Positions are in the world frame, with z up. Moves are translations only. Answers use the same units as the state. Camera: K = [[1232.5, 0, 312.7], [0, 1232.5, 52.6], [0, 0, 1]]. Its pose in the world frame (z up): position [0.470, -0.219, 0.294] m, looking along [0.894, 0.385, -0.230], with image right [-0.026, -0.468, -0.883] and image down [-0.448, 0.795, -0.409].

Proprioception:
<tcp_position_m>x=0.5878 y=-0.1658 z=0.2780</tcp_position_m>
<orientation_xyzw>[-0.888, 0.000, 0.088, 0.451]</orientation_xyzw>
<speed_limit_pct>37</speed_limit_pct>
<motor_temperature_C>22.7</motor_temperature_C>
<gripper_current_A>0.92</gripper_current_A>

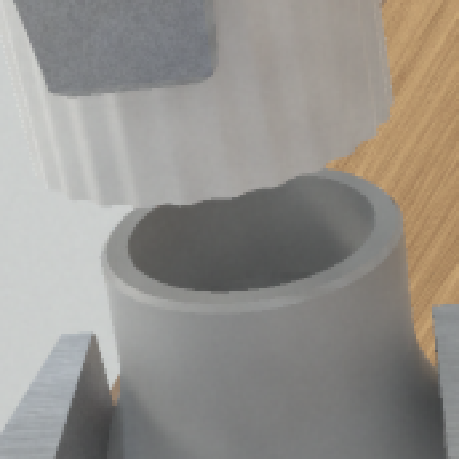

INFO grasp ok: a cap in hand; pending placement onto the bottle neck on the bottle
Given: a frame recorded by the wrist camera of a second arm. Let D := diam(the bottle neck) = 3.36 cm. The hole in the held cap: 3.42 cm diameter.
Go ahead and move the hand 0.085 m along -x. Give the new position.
x=0.5028 y=-0.1658 z=0.2780
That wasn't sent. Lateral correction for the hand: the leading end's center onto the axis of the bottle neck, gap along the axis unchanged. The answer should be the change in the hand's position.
x=-0.0013 y=-0.0016 z=-0.0021
